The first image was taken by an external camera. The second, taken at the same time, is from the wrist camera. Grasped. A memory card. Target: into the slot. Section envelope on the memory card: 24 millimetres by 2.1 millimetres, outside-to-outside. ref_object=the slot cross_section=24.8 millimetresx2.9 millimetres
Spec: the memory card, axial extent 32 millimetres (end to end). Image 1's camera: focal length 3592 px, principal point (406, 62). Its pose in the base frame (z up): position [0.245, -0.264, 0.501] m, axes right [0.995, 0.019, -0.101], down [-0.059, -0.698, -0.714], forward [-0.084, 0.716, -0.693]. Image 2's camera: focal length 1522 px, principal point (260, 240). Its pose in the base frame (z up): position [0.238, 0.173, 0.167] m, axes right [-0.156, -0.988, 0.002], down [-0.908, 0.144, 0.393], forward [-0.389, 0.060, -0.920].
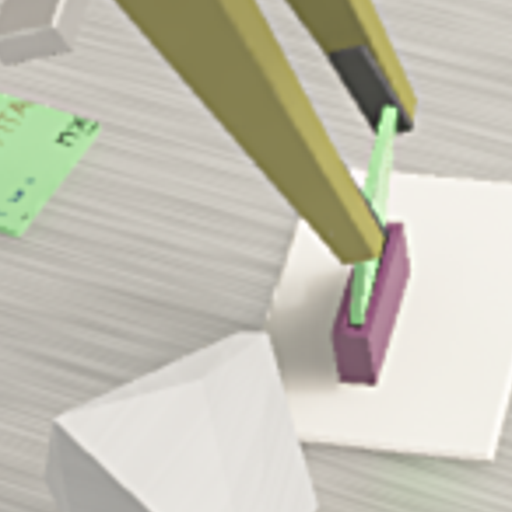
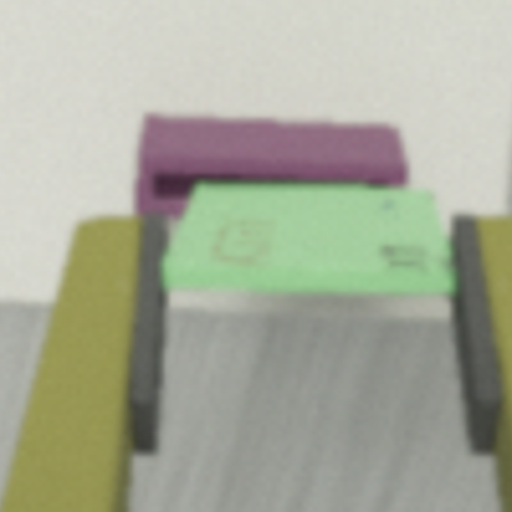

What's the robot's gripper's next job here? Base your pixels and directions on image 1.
Swing the memory card's tail end 9.7° left, pivoting on its leading end. Twist it 2.7° clockwise, as seen from its tail end. Shift the memory card 4.8 mm farther from the camera. Then push it straight in.
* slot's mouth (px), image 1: (367, 276)
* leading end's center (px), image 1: (367, 277)
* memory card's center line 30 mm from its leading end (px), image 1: (377, 160)
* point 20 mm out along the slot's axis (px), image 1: (355, 202)
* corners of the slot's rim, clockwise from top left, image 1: (375, 227), (390, 228), (360, 327), (344, 326)
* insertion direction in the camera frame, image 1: [0.10, 0.71, 0.69]
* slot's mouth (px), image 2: (270, 192)
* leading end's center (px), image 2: (315, 196)
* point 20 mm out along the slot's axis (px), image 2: (272, 269)
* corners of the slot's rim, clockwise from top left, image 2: (154, 174), (388, 184), (386, 210), (153, 199)
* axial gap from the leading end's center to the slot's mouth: 4.9 mm
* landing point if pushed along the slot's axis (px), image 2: (313, 179)
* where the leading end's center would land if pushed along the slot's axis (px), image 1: (370, 295)
